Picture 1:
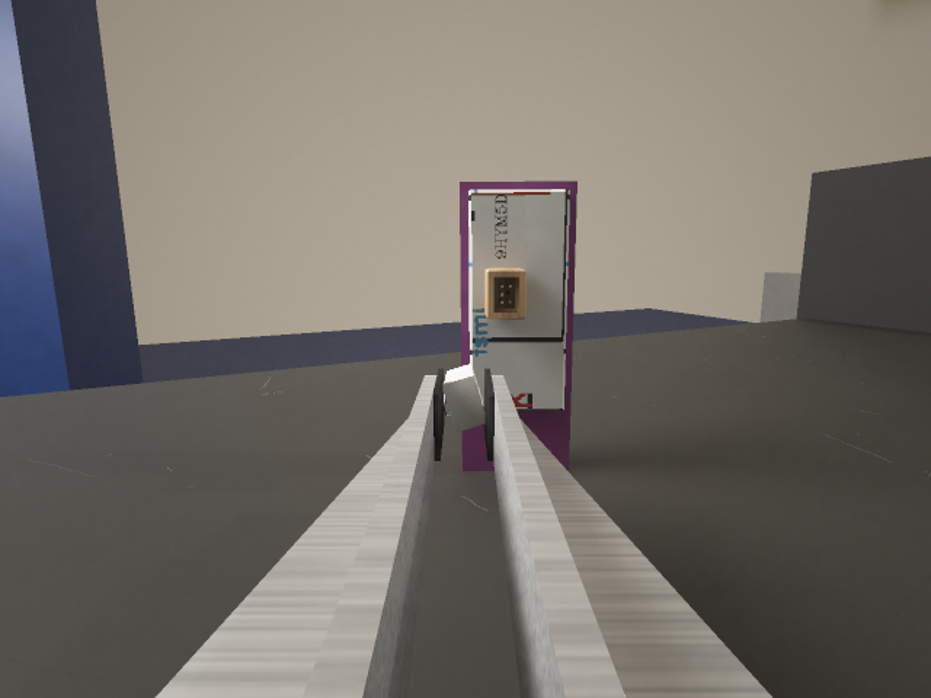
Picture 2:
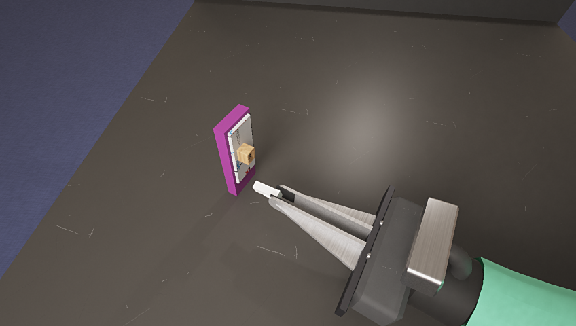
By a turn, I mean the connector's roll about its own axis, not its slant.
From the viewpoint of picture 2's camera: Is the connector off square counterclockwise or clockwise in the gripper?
counterclockwise
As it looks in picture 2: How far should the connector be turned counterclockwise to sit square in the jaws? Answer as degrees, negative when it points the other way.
-17
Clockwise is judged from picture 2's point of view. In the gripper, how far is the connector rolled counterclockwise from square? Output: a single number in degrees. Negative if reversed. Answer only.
17
